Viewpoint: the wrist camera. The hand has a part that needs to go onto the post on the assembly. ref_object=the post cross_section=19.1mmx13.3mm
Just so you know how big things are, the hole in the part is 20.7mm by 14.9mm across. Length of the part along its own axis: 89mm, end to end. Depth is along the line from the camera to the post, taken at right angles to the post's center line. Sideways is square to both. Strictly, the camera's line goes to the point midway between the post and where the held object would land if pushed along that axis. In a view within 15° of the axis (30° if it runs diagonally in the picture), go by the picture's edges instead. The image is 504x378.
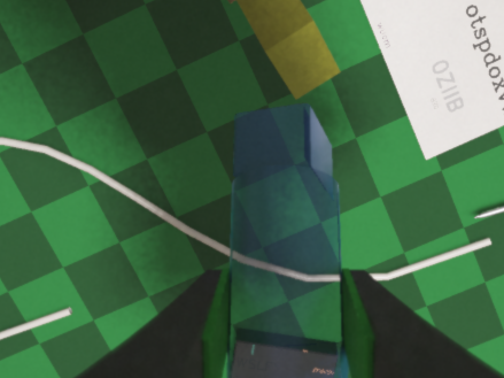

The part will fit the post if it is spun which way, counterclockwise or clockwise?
counterclockwise
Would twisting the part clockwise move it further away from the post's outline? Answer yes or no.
Yes
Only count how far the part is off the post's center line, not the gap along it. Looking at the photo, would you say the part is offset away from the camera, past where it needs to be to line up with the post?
Yes
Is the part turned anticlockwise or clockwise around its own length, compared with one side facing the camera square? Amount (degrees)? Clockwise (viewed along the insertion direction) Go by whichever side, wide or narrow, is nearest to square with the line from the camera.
17° anticlockwise
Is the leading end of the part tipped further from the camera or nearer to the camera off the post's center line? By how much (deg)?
11° nearer
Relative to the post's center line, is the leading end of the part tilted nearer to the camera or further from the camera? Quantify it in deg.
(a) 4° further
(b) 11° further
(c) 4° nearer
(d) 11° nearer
d
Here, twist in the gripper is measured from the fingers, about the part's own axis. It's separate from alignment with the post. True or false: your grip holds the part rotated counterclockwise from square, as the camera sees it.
True
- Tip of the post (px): (304, 62)
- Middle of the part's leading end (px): (285, 130)
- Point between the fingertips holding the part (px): (285, 301)
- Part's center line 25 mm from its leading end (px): (285, 228)
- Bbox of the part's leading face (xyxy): [232, 101, 332, 155]
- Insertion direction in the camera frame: [-0.34, -0.73, 0.60]
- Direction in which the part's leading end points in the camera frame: [0.00, -0.94, 0.35]
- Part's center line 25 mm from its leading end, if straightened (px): (324, 205)
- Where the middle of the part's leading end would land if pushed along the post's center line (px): (268, 98)
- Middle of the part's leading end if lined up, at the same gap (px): (323, 94)
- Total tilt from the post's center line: 27°
